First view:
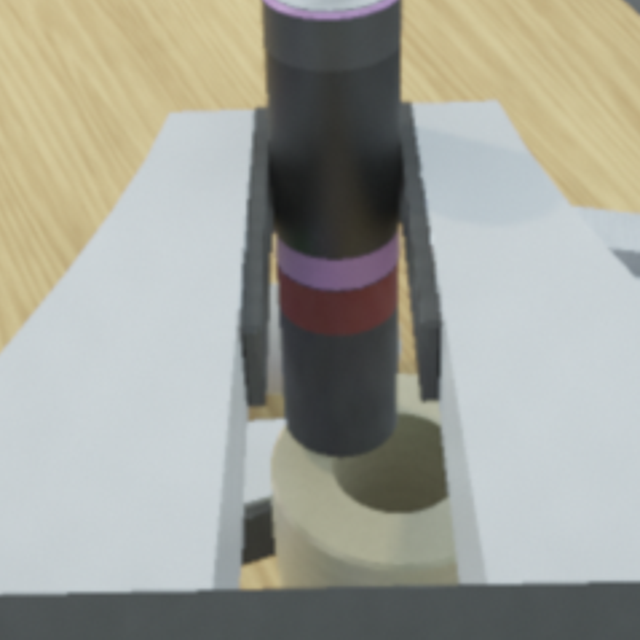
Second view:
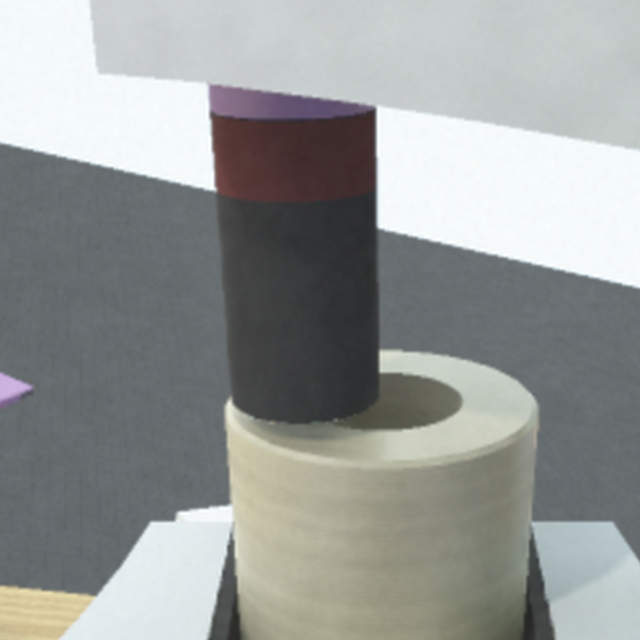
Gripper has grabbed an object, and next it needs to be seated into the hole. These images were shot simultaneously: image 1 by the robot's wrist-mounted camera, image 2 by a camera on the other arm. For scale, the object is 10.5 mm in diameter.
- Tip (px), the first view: [340, 418]
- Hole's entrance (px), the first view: [397, 460]
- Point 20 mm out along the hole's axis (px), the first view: [396, 289]
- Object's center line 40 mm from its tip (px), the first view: [332, 30]
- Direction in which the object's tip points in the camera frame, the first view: [0.04, 0.84, 0.54]
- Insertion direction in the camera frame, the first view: [0.05, 0.84, 0.55]
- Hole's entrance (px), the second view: [381, 399]
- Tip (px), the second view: [305, 400]
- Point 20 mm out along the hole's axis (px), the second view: [381, 112]
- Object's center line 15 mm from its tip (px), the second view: [296, 180]
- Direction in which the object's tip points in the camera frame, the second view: [0.01, 0.88, 0.48]
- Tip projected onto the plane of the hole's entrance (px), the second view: [306, 417]
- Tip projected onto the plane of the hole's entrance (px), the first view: [341, 428]
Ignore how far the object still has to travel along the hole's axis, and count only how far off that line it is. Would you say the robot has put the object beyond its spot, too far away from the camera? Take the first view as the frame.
Yes
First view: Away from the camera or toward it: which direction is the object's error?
Away from the camera.
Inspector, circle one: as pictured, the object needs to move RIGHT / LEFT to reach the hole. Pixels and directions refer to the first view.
Right
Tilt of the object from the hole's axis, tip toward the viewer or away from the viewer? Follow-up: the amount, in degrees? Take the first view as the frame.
Toward, 1°
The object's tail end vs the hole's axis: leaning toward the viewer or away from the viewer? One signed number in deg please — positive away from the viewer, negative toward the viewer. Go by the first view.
1
